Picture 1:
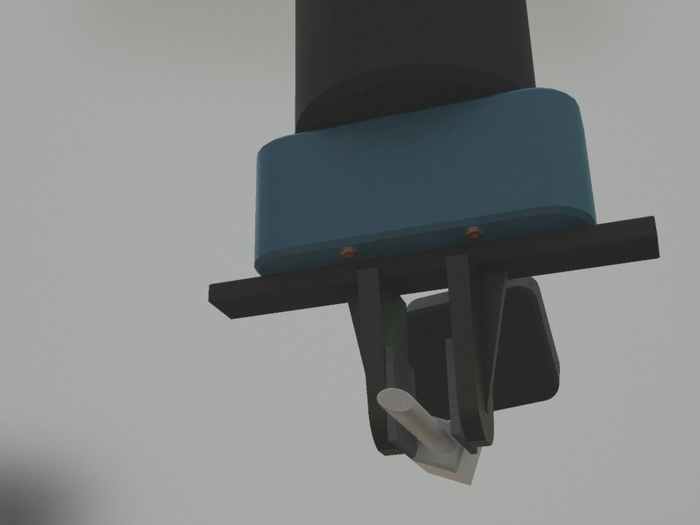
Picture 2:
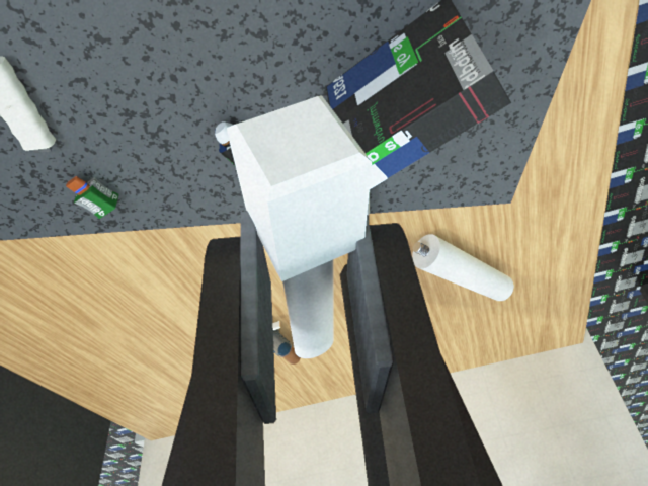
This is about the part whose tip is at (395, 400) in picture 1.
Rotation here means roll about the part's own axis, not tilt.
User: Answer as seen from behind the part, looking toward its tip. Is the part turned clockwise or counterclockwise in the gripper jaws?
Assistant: counterclockwise
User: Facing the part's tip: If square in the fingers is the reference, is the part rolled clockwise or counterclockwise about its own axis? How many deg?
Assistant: clockwise, 21°
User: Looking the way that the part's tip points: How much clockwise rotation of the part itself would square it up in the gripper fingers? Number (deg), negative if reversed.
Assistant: 21
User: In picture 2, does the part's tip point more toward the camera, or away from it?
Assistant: away
